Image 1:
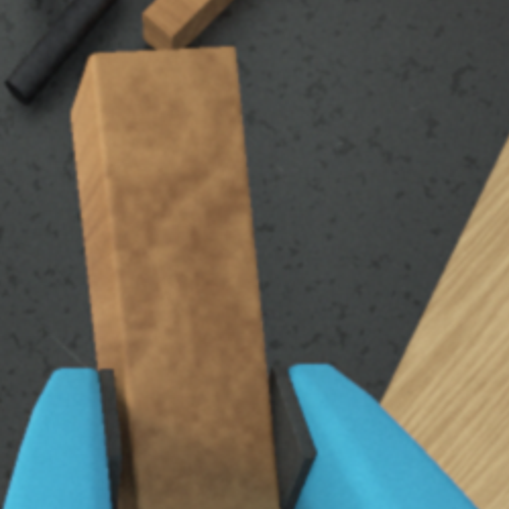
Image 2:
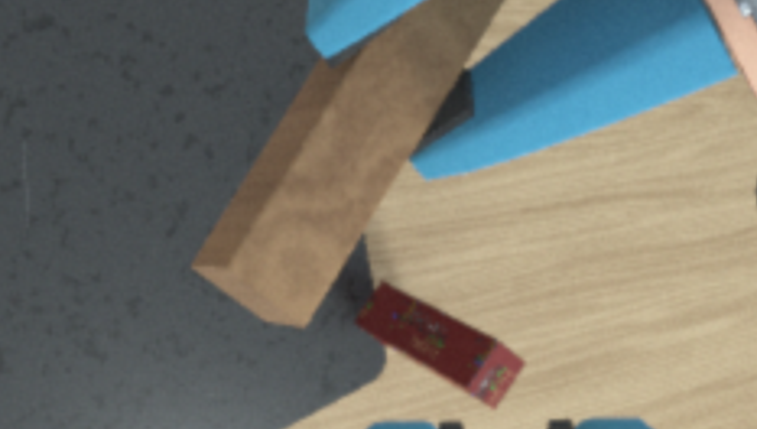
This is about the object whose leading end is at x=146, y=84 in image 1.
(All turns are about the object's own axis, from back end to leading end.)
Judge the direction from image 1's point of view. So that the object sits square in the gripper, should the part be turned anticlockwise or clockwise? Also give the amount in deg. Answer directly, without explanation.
7° anticlockwise
